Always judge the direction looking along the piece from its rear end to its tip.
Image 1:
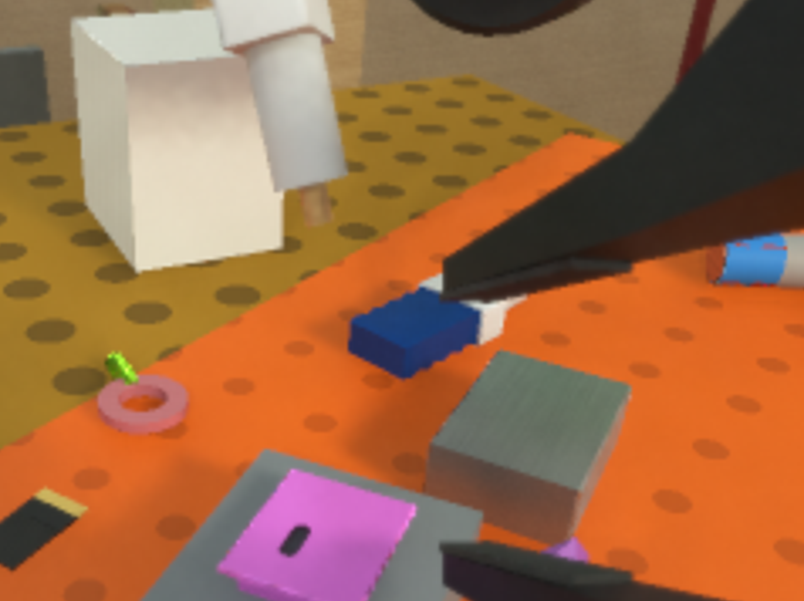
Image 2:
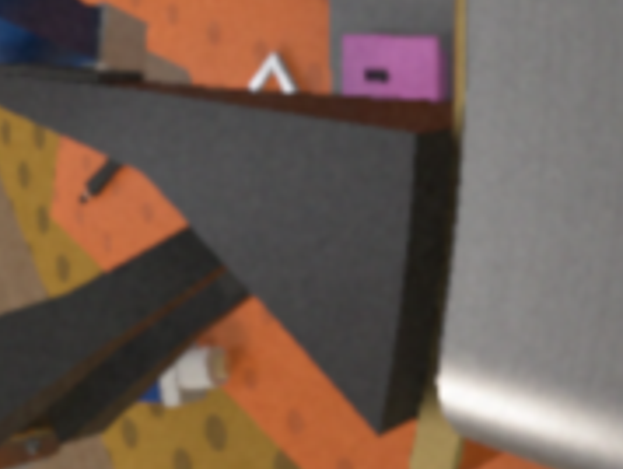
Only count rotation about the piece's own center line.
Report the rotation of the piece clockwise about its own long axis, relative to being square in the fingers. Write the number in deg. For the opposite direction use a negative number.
-12.8
